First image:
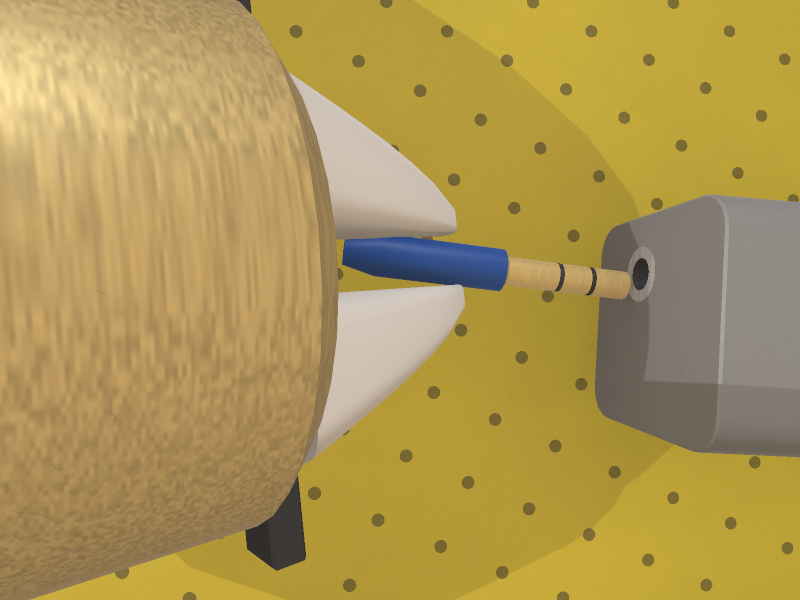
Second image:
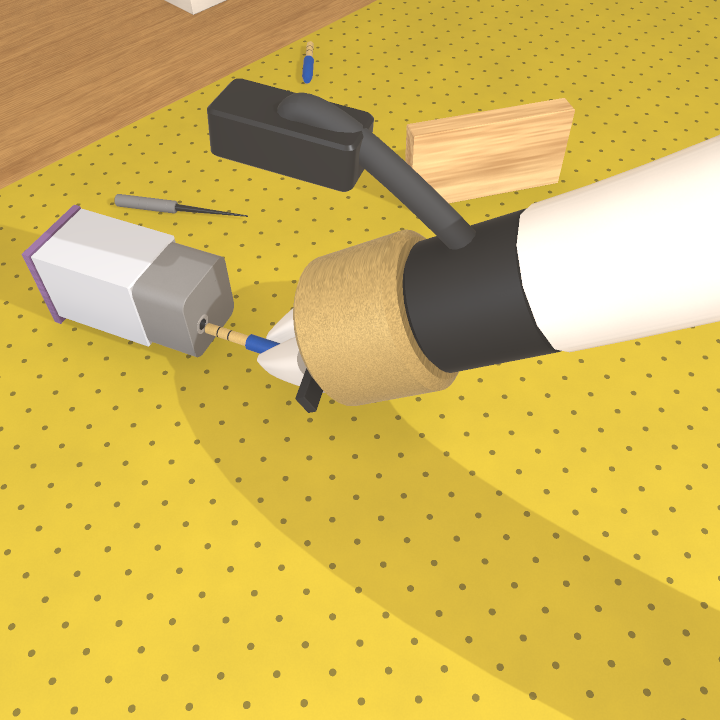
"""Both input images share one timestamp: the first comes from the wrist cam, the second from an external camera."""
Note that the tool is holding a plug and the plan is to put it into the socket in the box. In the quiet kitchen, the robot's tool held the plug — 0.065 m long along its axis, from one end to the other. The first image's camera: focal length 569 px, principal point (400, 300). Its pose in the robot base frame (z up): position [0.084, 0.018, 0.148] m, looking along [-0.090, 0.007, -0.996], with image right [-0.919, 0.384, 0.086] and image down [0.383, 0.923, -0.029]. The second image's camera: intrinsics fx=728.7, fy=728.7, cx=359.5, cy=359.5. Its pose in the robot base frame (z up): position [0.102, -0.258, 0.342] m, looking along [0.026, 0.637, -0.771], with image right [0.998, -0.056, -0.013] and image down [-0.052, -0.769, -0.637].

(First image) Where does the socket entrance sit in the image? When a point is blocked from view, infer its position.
(640, 274)
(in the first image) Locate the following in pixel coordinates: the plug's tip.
(626, 286)
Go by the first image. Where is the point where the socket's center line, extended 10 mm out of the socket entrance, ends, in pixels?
(596, 270)
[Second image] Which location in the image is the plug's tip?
(206, 327)
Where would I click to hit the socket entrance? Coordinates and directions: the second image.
(202, 324)
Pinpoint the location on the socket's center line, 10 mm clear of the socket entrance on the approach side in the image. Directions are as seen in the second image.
(217, 329)
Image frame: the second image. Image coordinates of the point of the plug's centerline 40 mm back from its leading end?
(264, 346)
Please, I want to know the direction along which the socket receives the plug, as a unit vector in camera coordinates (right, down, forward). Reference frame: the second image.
[-0.92, -0.30, 0.26]
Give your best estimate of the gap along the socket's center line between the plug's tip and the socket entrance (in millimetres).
0.3 mm
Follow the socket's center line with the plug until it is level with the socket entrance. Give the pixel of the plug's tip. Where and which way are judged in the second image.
(206, 327)
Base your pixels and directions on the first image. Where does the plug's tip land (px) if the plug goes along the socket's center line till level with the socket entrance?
(628, 286)
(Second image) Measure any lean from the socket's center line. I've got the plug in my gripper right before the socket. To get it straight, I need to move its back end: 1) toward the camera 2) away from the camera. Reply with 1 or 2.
2
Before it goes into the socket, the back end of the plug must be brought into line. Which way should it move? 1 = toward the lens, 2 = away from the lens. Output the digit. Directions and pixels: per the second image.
2
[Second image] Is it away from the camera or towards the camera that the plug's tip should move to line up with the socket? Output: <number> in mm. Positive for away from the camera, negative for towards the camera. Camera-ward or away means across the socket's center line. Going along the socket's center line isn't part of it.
-5.8
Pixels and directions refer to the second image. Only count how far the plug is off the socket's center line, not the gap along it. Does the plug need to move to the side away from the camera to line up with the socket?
No
